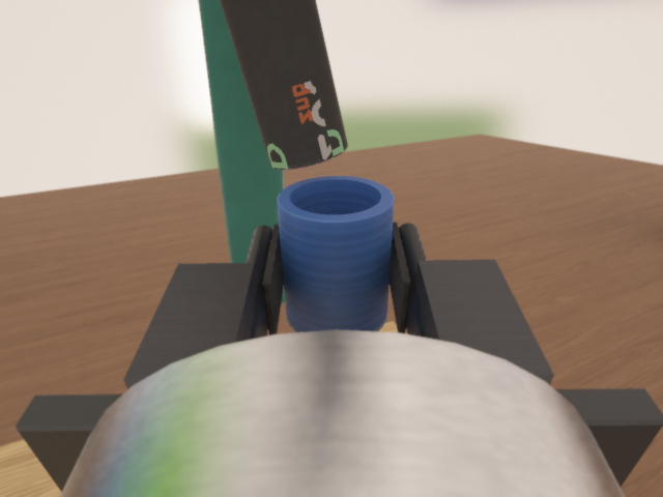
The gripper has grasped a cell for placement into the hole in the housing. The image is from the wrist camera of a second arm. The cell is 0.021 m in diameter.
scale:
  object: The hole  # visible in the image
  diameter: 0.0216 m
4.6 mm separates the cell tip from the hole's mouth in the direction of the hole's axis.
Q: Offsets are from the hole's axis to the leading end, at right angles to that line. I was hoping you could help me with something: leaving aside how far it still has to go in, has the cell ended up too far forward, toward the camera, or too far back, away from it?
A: back

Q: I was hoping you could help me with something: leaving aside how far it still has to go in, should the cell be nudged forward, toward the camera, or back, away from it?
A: forward

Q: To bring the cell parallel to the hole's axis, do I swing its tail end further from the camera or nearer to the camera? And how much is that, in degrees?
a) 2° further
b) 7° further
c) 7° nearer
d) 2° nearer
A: d

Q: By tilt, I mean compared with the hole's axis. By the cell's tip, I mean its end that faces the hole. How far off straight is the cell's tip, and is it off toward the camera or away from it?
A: 2°, toward the camera

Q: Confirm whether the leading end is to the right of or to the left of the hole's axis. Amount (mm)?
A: 6.2 mm left

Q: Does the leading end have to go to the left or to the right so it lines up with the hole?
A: Right

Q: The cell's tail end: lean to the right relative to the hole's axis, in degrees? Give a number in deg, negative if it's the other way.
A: -12

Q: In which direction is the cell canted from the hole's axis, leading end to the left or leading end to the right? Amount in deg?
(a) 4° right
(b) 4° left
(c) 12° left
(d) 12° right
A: d
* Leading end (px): (309, 155)
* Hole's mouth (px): (335, 195)
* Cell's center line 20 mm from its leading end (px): (288, 77)
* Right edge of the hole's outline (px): (380, 194)
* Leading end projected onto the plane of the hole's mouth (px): (310, 172)
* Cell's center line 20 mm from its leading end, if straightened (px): (306, 74)
